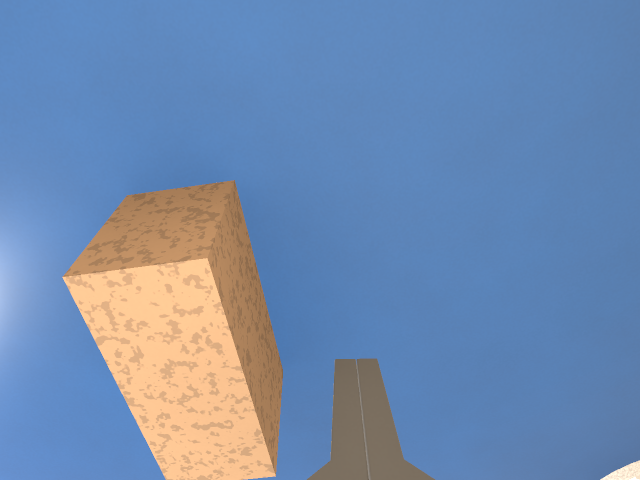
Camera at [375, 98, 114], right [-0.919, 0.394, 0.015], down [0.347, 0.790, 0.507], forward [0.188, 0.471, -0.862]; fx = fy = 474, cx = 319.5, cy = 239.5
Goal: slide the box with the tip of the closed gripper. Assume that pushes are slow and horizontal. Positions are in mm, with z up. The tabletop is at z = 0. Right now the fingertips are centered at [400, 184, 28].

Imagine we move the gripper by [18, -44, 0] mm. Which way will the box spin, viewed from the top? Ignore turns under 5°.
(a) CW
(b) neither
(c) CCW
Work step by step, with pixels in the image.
The push goes from [355, 372] to [201, 262].
In the image, it goes mostly left.
The center of mass is at [201, 336]. Projected to the push's height, it's at [193, 362].
The push's line passes above the center of mass.
Pushing left, above the center of mass, turns it counterclockwise.
Answer: c

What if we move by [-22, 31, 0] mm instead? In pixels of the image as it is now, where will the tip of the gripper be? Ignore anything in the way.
[472, 422]

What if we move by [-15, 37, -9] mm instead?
[444, 416]

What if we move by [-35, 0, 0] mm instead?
[494, 329]
